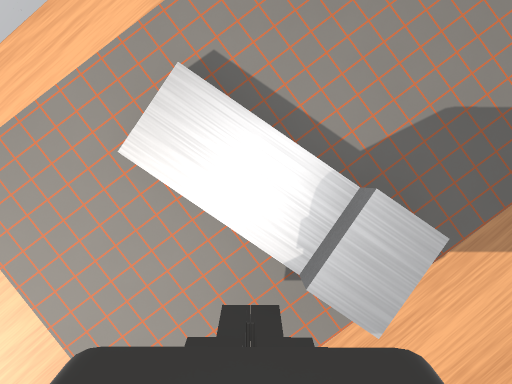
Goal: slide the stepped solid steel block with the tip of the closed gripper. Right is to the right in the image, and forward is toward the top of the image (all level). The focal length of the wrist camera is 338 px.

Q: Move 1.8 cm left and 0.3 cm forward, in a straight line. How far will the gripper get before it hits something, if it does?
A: All the way
